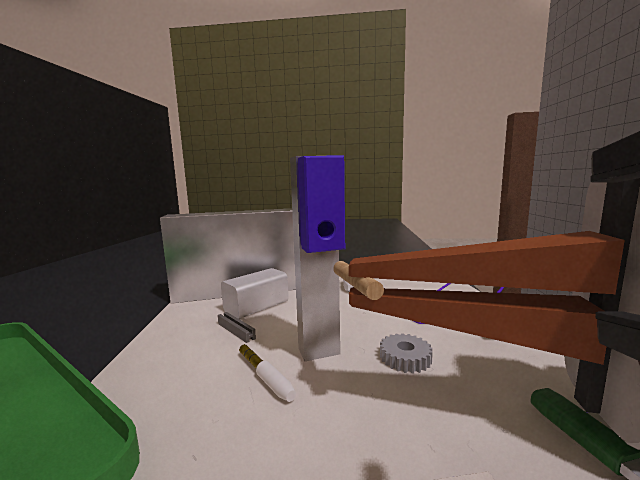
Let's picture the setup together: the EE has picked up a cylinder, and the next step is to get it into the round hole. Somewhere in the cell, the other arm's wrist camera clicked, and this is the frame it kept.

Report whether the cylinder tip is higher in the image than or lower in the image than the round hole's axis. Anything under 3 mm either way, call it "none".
lower

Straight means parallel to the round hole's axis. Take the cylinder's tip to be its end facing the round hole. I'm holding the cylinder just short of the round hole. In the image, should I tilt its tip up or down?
Up

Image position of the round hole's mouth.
[326, 230]

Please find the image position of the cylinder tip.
[340, 268]

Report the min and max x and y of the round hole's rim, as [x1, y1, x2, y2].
[318, 221, 334, 238]

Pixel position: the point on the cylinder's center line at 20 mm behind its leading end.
[353, 276]

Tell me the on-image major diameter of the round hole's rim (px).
17

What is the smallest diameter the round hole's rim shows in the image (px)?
16

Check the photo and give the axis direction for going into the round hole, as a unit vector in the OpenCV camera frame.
[-0.29, -0.17, 0.94]

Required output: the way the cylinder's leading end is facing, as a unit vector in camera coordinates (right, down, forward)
[-0.29, -0.13, 0.95]

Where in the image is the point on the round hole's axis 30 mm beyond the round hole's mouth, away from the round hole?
[346, 239]

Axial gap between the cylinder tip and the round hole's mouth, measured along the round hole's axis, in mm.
3 mm

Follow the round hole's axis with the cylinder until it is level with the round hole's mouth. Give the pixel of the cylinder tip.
[338, 266]

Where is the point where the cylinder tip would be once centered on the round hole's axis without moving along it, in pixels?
[327, 230]
